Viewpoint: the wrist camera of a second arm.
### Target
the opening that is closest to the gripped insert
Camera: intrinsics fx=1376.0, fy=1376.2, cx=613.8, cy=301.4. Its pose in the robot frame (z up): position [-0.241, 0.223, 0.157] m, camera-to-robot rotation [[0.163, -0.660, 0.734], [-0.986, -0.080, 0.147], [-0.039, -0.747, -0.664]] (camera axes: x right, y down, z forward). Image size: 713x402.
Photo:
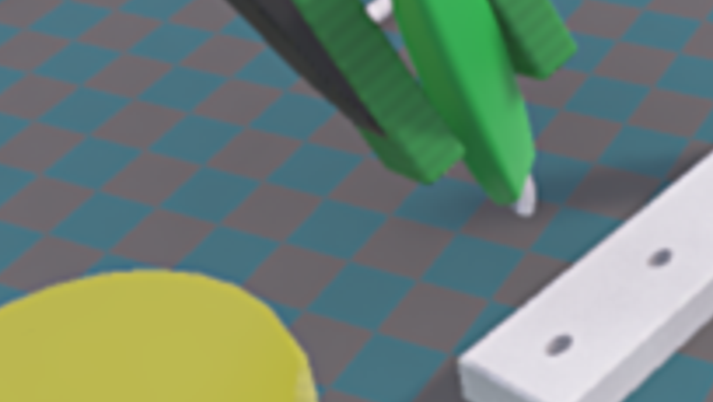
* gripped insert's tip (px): [527, 208]
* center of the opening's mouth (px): [558, 345]
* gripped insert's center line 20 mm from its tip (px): [488, 119]
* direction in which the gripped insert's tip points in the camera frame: [0.21, 0.54, 0.81]
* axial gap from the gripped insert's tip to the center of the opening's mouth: 25.1 mm
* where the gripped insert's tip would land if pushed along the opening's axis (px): [540, 333]

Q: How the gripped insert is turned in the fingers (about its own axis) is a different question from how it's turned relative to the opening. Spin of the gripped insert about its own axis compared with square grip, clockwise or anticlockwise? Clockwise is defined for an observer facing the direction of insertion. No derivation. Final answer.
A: anticlockwise

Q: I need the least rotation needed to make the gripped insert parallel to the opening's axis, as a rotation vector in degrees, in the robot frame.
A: [8, 16, 0]

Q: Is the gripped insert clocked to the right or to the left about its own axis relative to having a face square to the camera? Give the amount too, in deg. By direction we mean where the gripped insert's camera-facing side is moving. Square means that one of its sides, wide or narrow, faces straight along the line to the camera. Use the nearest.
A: Unclear from this view: somewhere between 44° left and 9° left. I'd look again from closer, or from another side.

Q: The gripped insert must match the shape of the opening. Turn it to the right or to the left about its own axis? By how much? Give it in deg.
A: Can't tell exactly from this view: somewhere between 53° left and 19° left. A closer look or another angle would help.

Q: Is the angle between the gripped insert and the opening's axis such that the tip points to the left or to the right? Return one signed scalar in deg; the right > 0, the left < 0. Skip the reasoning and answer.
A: 11

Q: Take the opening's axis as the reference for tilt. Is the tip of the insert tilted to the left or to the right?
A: The tip is tilted to the right.

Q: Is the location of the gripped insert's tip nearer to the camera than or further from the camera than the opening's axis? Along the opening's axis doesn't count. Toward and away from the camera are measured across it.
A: further

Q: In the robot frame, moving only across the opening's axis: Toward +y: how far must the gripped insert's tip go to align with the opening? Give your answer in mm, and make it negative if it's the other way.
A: -3.4

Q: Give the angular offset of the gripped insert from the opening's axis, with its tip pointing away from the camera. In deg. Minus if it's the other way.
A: 13

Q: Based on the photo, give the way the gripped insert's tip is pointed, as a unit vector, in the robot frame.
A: [0.27, -0.13, -0.95]
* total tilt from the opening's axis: 18°
